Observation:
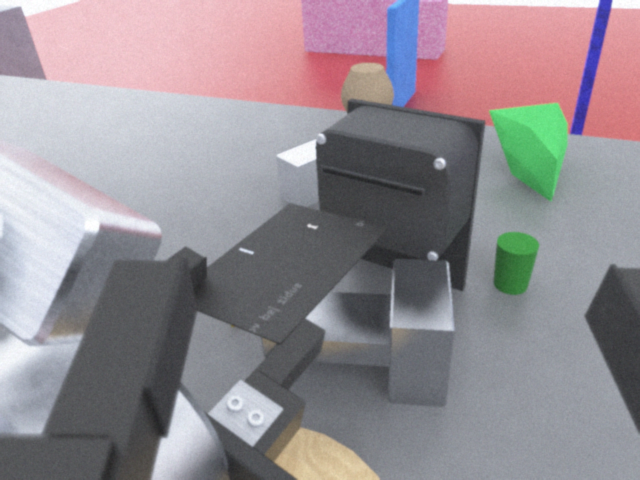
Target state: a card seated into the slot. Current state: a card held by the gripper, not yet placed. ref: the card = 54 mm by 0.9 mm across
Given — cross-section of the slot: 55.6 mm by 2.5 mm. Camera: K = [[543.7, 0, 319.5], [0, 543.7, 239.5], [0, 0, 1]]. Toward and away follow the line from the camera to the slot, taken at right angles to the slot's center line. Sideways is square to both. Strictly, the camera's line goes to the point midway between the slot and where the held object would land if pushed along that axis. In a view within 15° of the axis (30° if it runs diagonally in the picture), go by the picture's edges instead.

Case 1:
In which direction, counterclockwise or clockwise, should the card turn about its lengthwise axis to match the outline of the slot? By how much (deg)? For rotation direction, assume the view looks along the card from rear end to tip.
clockwise, 1°
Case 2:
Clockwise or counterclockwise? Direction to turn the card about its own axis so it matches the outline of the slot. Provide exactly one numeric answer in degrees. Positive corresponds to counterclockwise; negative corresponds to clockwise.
-1
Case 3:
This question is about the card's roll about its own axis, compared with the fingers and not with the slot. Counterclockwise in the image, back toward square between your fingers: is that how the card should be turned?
No
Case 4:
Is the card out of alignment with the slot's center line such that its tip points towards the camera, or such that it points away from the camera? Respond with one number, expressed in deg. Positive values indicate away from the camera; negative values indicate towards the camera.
+2
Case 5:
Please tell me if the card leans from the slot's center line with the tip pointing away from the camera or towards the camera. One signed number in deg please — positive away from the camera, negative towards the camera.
+2
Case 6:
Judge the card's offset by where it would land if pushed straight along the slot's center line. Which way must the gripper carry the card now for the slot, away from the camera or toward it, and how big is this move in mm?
Toward the camera, 9.3 mm.
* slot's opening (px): [369, 181]
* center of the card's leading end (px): [336, 215]
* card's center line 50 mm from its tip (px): [276, 269]
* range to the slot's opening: 27.3 cm
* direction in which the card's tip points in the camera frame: [0.52, -0.48, 0.71]
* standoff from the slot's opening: 24.1 mm
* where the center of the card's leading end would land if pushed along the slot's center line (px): [361, 193]
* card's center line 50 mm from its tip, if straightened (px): [274, 271]
